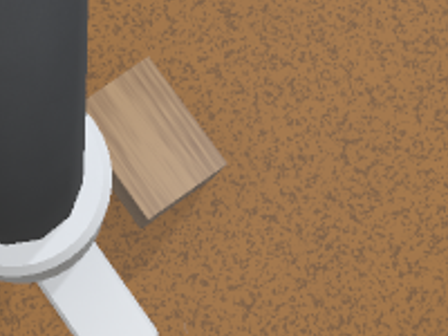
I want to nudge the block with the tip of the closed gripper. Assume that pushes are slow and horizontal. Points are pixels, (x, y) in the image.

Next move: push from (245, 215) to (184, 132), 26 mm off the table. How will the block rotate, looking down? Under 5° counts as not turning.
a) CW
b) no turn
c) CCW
c
